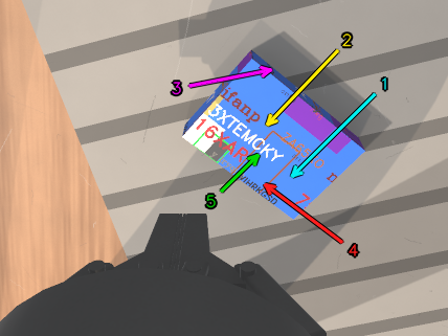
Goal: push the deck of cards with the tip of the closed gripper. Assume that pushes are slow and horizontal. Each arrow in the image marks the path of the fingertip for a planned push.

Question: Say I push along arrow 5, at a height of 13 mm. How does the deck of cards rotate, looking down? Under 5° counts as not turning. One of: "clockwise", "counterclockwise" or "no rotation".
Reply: no rotation
